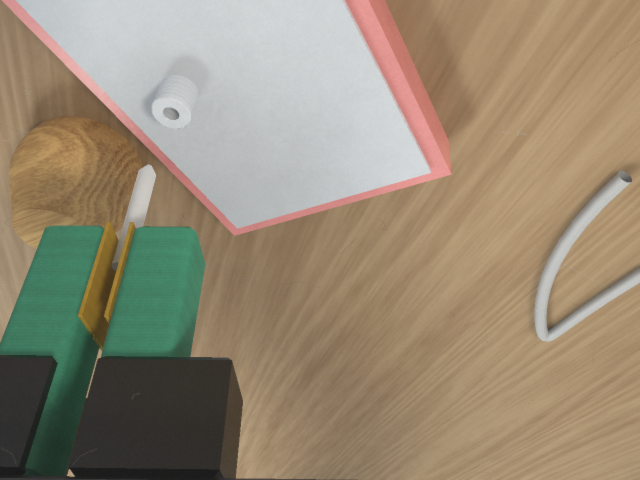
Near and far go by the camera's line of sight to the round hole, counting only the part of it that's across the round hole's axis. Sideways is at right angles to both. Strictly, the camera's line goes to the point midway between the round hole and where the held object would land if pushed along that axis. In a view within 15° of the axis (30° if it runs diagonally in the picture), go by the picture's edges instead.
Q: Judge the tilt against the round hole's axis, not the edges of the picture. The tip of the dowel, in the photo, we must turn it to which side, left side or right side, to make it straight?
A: right
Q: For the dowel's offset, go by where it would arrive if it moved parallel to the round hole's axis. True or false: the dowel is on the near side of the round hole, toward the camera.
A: True
